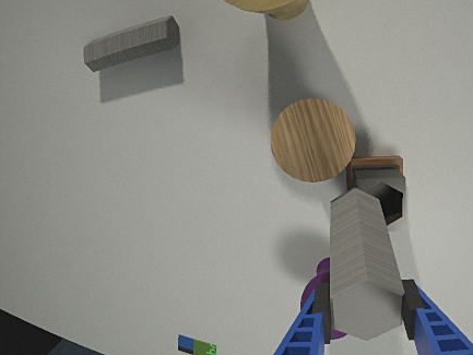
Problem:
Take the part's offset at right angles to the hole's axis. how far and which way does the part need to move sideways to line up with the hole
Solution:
22.5 mm right

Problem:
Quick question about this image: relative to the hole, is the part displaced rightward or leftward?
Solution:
It's displaced leftward.

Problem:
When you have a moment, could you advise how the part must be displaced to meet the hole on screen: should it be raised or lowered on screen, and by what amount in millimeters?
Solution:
Lowered, 6.4 mm

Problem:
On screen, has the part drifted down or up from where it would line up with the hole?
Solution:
Up

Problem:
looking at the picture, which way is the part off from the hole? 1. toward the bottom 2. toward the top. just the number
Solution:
2

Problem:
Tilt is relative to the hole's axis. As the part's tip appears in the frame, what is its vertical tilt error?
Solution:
Tip tilted up

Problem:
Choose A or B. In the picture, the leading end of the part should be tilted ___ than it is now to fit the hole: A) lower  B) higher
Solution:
A
